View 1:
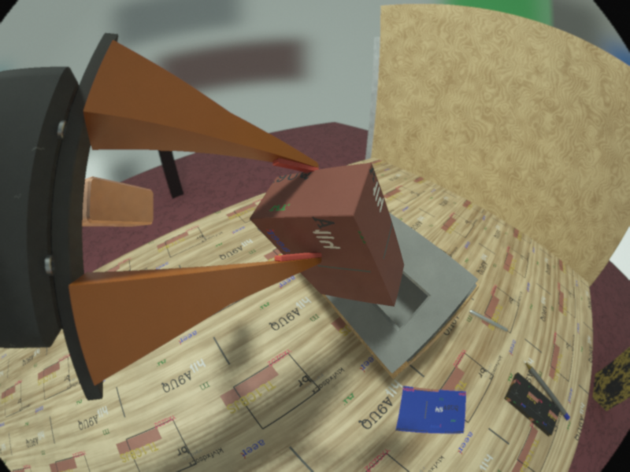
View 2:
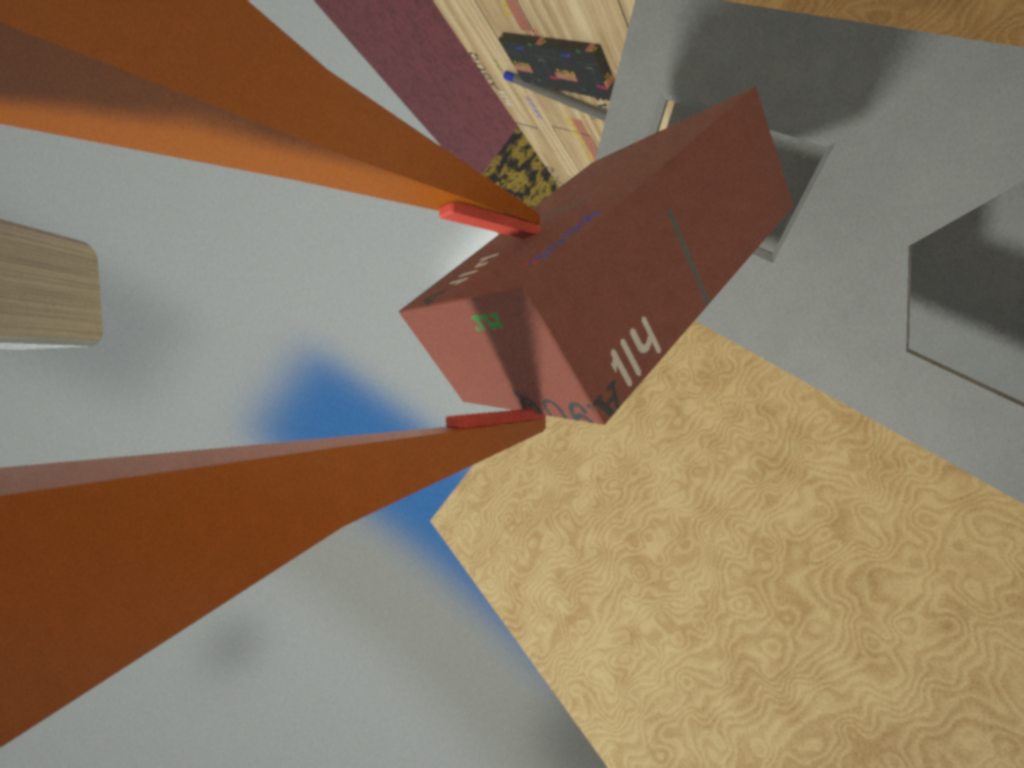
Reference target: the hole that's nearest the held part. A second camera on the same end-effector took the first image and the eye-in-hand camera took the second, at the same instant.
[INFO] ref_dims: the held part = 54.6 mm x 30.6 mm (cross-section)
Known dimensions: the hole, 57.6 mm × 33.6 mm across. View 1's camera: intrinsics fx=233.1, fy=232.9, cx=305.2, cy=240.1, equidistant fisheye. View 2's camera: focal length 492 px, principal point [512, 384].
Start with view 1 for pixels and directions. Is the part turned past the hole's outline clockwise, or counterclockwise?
counterclockwise
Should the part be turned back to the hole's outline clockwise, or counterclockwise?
clockwise
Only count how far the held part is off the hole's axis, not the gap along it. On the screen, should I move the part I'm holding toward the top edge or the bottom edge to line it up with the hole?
bottom
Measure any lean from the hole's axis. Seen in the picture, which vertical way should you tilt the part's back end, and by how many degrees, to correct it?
Down, 22°
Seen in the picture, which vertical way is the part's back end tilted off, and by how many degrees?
Up, 22°
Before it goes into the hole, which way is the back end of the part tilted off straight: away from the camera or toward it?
The back end is tilted 3° toward the camera.
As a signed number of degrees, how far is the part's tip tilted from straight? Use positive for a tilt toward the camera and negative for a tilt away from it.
-3°
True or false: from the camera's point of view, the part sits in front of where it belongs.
False
